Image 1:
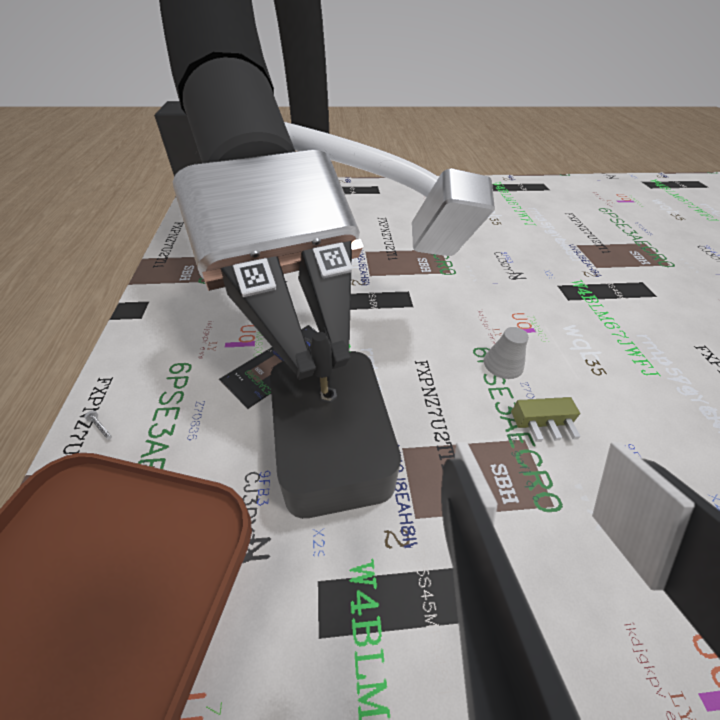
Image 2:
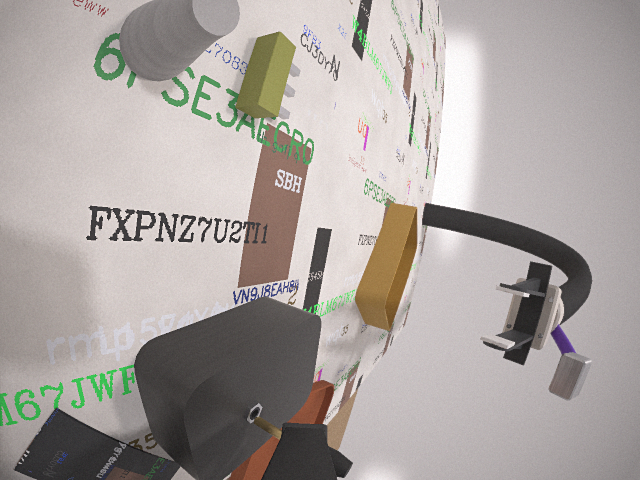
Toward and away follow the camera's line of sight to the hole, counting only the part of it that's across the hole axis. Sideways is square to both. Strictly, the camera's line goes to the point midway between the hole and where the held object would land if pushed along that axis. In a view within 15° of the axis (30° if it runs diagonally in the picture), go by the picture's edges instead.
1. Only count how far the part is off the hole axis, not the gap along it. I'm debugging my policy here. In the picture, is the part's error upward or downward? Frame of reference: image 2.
Downward

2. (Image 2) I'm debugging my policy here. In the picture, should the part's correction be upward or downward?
Upward

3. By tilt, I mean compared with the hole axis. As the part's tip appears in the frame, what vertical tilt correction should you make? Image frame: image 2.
Tip tilted down

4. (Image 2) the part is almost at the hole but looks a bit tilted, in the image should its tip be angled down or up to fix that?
its tip should be angled down.
